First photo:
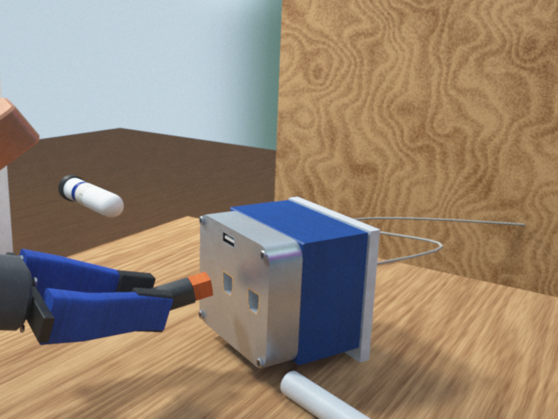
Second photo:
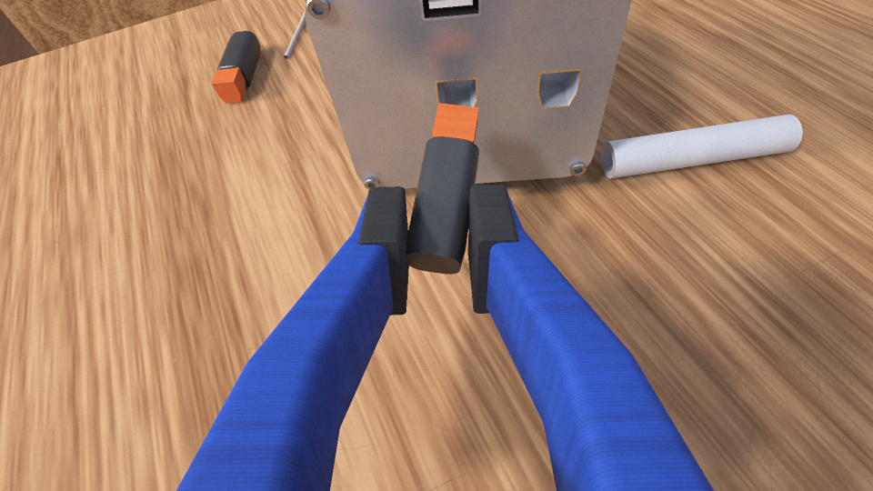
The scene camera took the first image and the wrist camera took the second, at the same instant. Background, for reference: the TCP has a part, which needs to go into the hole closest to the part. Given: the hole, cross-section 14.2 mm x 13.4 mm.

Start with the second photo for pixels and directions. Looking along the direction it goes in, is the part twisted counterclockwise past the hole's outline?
No.
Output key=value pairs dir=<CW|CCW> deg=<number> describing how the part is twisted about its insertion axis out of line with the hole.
dir=CW deg=5
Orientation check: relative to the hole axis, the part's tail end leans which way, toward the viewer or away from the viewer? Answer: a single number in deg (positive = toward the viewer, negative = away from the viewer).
-12
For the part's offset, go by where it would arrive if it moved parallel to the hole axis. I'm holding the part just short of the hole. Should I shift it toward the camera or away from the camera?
I should shift it away from the camera.
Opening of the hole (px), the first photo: (227, 284)
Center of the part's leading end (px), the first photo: (209, 284)
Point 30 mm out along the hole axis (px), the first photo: (189, 291)
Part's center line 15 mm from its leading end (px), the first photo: (189, 290)
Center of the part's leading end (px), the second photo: (458, 118)
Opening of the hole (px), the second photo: (457, 98)
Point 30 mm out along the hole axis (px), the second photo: (460, 157)
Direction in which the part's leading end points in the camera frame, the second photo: [0.15, -0.91, 0.39]
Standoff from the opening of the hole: 14 mm
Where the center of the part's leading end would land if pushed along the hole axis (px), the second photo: (456, 92)
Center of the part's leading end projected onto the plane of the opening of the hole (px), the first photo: (227, 280)
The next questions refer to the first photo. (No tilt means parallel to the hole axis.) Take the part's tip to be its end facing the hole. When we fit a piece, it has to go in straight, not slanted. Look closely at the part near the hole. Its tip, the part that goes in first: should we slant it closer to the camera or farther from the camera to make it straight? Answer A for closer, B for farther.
B
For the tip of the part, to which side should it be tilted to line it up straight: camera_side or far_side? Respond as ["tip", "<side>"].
["tip", "far_side"]
